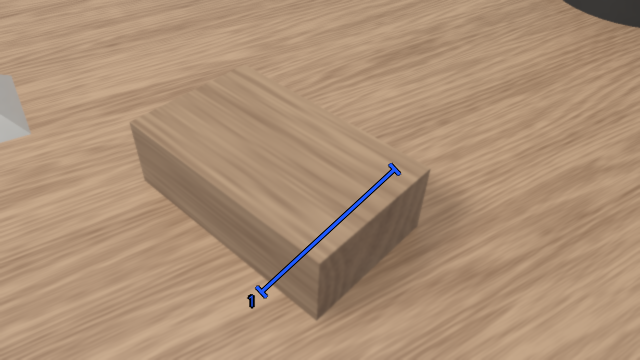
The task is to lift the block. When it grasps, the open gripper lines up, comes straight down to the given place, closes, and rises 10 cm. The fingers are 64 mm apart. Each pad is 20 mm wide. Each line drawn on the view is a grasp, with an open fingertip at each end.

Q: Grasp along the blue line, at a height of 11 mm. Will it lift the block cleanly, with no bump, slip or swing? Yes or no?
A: Yes
